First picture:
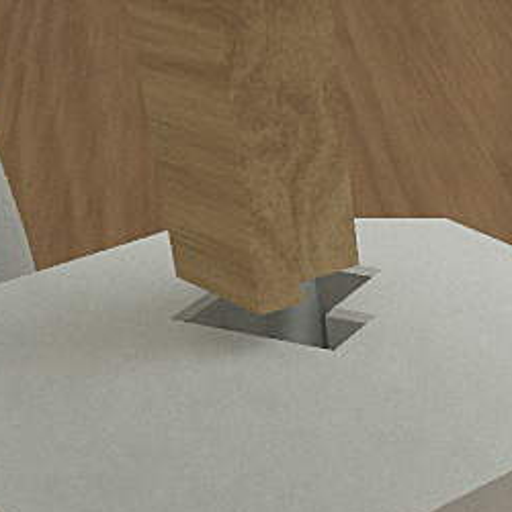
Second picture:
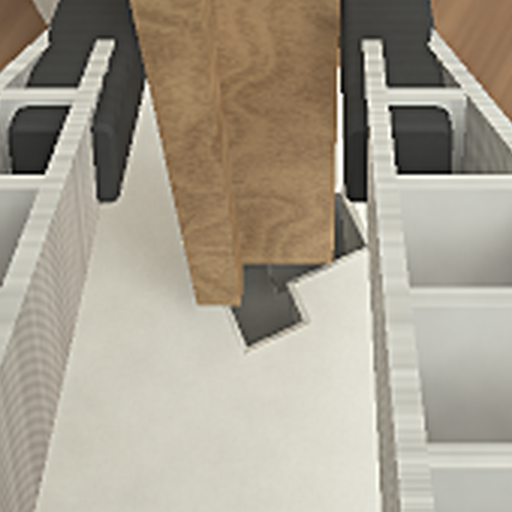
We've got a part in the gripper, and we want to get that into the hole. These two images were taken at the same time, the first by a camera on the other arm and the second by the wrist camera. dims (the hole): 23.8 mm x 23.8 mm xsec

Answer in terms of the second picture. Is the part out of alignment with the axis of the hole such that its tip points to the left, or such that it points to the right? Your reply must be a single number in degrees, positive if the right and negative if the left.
-3
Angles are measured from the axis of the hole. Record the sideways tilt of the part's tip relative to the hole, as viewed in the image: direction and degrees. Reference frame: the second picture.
Left, 3°
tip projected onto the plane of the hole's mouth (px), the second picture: x=268, y=250
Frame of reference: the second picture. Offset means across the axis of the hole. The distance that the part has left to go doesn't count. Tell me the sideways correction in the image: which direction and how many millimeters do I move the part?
Right, 2.8 mm
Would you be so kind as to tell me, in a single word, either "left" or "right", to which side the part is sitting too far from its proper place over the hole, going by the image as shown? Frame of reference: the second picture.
left
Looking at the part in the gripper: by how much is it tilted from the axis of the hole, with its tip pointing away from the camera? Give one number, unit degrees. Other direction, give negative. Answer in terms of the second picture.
-3
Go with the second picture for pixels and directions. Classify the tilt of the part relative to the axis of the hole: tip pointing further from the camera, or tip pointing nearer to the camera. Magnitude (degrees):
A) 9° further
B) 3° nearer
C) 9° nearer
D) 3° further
B
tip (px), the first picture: x=282, y=276
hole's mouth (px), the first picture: x=300, y=297
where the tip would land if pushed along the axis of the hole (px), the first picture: x=286, y=304
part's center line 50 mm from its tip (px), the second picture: x=254, y=85
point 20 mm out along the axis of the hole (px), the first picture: x=280, y=161
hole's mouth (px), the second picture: x=286, y=246
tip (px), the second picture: x=266, y=241
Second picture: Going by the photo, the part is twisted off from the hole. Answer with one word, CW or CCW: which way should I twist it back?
CCW
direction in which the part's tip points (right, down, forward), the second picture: [0.00, 0.57, 0.82]
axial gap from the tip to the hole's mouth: 4.2 mm
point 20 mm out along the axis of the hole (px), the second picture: x=277, y=201
